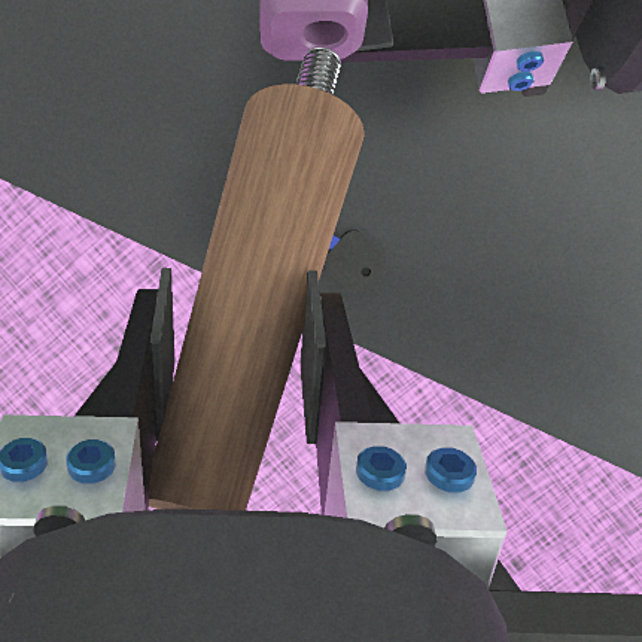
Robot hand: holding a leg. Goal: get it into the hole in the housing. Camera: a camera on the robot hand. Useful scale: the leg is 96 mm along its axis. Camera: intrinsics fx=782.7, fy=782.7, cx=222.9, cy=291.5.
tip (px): (322, 59)
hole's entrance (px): (323, 35)
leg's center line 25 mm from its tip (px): (294, 156)
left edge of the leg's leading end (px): (304, 56)
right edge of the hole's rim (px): (344, 35)
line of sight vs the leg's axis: 49°
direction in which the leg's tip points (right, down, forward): [0.27, -0.88, 0.39]
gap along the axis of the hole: 0.47 cm
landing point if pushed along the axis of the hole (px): (322, 40)
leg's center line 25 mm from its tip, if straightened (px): (322, 168)

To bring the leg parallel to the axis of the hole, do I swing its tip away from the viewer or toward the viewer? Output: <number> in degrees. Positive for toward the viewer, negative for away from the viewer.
8

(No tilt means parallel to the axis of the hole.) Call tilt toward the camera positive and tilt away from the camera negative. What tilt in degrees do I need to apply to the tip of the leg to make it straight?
+8°

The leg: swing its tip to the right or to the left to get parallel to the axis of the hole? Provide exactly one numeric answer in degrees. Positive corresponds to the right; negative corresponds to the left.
-13

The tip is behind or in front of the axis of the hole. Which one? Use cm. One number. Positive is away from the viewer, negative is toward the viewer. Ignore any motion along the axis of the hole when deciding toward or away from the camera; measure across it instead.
0.14

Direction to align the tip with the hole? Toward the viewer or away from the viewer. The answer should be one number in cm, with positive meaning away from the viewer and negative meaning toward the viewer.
-0.14
